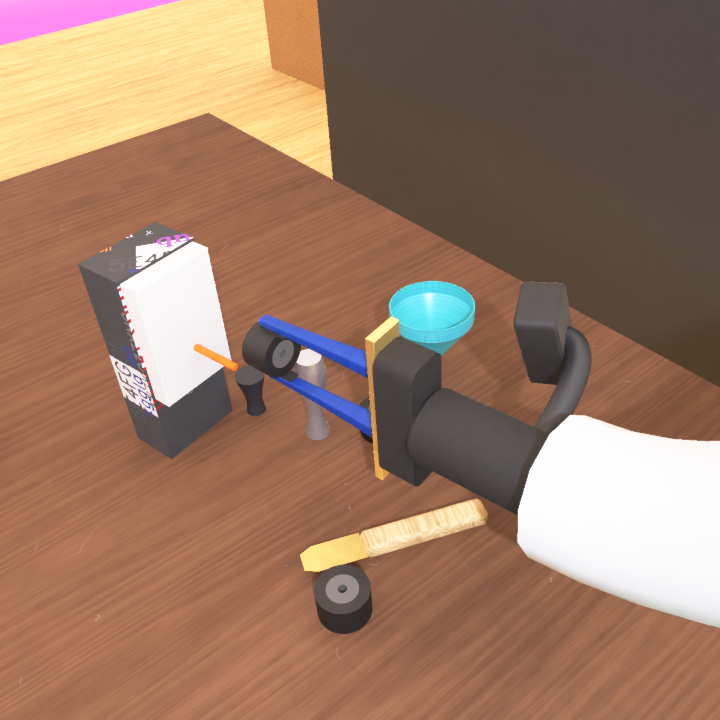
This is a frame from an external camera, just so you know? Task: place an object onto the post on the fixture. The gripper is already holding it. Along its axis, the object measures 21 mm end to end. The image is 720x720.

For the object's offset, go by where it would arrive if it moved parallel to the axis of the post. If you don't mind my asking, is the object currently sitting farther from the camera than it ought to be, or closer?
farther
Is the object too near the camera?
No
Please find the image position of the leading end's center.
[259, 342]
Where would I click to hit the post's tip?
[235, 367]
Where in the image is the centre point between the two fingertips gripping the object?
[267, 345]
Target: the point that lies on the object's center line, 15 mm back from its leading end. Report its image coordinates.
[276, 350]
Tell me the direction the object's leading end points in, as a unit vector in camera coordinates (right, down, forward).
[-0.77, -0.36, 0.54]
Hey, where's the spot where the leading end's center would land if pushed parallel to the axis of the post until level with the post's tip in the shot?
[256, 340]
